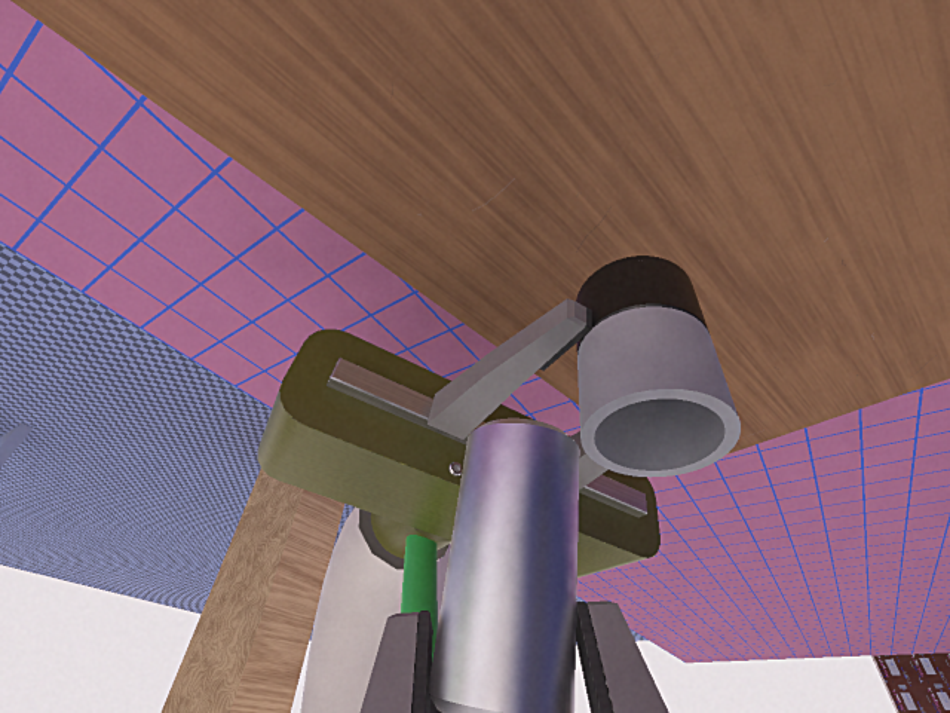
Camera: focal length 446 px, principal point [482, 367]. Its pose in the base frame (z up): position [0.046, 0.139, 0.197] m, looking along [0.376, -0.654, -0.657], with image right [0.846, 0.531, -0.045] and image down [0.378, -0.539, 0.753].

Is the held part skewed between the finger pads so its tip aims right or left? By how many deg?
10 deg right
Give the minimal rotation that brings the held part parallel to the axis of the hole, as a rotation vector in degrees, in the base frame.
[-10, -6, -1]
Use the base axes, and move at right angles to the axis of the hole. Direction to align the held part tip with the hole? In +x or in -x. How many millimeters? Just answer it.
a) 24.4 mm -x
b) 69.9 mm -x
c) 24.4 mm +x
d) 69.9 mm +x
c
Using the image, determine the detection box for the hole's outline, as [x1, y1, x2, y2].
[594, 398, 725, 470]
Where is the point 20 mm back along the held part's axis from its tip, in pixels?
[515, 531]
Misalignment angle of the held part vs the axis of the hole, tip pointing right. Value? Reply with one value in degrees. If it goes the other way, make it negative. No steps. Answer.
3
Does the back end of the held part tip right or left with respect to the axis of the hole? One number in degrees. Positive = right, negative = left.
-3
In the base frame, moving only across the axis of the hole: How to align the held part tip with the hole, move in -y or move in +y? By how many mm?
16.6 mm +y
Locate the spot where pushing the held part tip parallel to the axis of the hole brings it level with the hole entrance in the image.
[523, 428]
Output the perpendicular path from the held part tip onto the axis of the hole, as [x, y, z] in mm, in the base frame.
[24.4, 16.6, 2.1]
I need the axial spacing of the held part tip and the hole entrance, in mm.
2.9
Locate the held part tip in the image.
[523, 438]
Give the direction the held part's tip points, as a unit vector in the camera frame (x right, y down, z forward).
[0.13, -0.84, 0.52]
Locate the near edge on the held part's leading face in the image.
[515, 418]
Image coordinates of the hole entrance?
[657, 438]
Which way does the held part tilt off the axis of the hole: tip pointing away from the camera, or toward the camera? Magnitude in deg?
11 deg toward
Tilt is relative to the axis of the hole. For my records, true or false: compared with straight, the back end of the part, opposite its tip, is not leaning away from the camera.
False
